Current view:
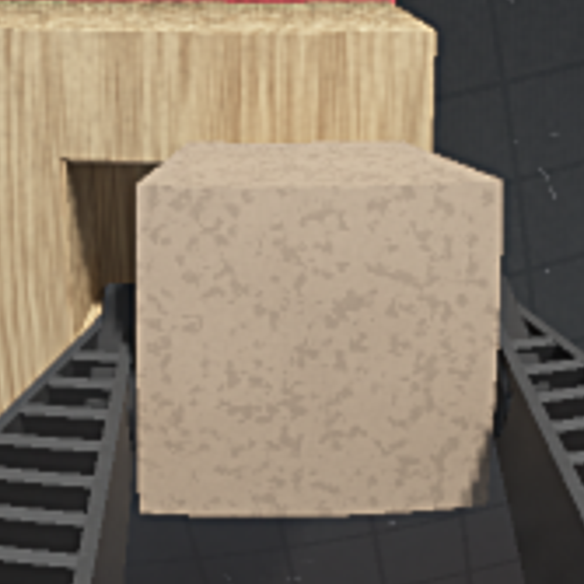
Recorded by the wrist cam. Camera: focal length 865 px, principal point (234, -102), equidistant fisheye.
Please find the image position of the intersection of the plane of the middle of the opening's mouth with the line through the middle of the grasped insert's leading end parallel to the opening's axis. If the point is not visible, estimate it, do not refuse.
(293, 239)
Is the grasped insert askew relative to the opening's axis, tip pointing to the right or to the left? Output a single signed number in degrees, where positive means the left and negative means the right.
-1
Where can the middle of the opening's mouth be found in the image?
(170, 263)
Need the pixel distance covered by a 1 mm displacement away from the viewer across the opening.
4.4
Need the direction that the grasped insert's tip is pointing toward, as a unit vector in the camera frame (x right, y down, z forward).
[0.03, 0.21, 0.98]
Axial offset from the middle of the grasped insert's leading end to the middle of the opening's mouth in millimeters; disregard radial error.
4.1 mm
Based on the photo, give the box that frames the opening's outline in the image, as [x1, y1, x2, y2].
[64, 162, 276, 354]
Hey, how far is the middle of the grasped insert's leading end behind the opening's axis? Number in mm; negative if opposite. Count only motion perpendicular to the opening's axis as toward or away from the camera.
-7.6
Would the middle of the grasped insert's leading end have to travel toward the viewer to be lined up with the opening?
No
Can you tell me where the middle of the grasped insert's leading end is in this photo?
(294, 246)
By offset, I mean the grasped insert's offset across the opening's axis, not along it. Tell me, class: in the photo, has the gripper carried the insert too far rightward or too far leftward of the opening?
It has carried it too far rightward.
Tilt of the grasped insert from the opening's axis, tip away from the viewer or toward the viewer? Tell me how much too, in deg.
11° away
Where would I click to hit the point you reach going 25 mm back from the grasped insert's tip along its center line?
(300, 274)
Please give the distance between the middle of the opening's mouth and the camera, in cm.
18.0 cm
